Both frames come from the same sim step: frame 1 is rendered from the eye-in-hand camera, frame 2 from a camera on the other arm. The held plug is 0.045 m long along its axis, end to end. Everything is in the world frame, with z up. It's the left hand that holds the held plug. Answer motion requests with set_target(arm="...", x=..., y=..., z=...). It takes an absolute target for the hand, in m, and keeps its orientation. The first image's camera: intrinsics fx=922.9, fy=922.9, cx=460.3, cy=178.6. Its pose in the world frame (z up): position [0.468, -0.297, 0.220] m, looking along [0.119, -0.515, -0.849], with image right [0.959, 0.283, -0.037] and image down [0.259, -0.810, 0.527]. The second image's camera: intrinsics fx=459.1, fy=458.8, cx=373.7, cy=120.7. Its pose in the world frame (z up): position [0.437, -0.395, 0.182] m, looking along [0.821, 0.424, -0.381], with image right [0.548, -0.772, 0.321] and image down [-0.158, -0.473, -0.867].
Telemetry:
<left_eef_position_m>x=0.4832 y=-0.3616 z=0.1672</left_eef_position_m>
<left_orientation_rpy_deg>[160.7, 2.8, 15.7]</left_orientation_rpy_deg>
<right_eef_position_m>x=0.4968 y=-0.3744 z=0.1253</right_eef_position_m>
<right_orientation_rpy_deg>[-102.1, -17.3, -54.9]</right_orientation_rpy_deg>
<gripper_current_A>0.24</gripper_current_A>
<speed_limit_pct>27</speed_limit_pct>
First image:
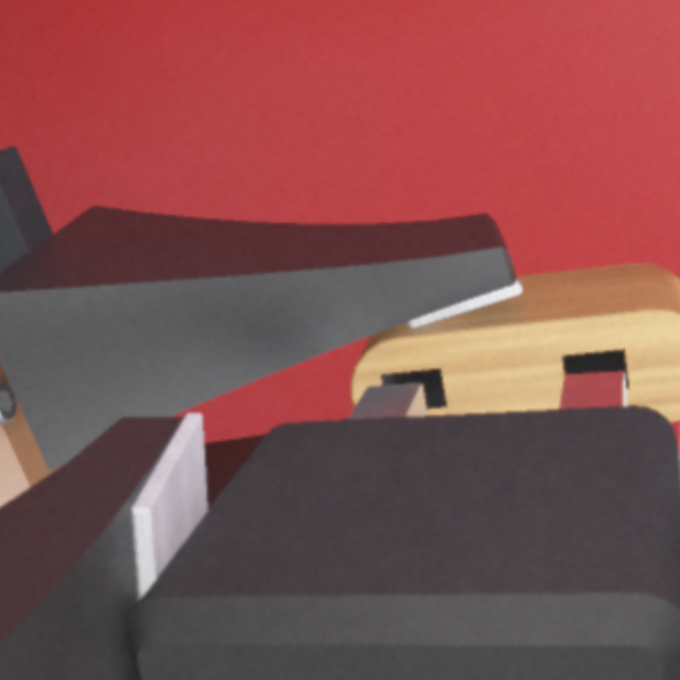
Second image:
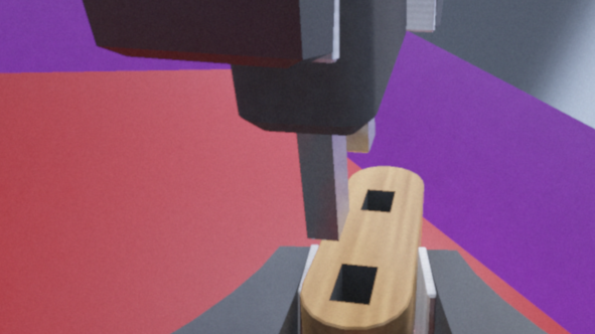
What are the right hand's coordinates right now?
x=0.4968 y=-0.3744 z=0.1253
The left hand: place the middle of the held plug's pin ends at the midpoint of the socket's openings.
set_target(arm="left", x=0.4860, y=-0.3670, z=0.1591)
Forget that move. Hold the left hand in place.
set_target(arm="left", x=0.4832, y=-0.3616, z=0.1672)
